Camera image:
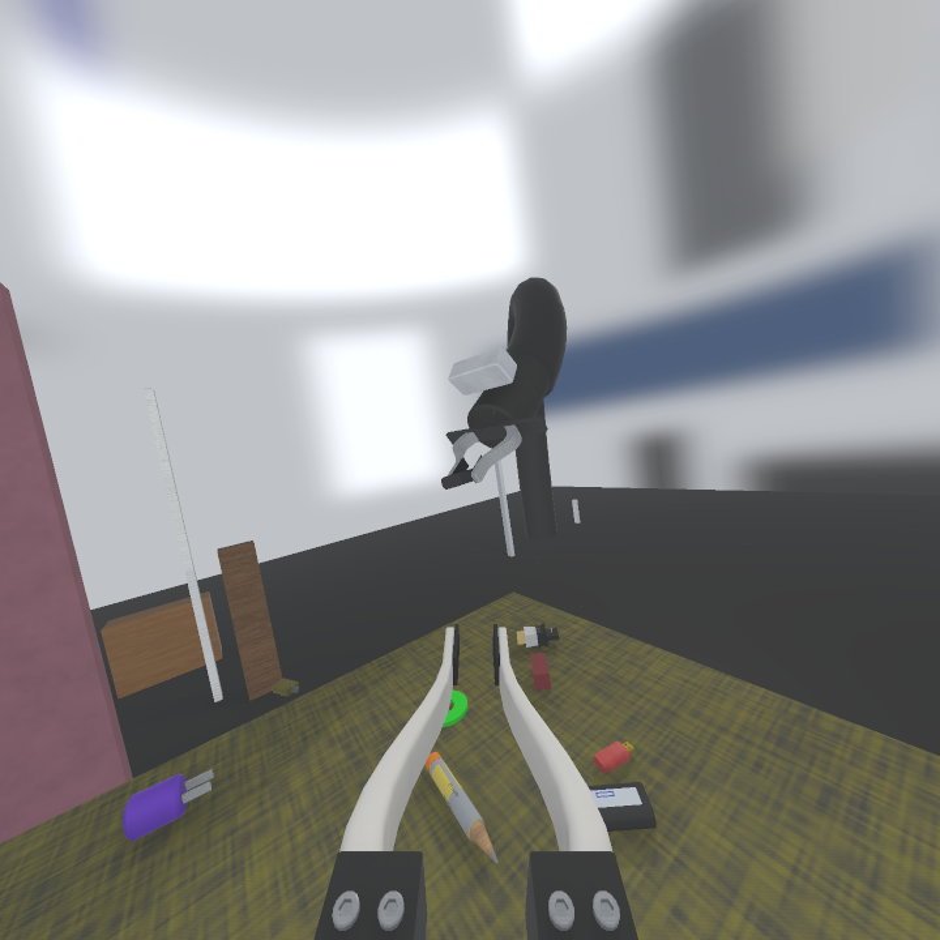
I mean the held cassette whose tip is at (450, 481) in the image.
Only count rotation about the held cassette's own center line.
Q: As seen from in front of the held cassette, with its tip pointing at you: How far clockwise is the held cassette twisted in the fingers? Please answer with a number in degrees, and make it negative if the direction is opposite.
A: -10
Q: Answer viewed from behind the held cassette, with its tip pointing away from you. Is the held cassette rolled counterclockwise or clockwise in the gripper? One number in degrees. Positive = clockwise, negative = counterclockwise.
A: 10
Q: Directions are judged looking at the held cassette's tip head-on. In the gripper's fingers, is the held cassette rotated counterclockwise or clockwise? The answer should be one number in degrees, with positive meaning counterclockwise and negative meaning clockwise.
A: 10
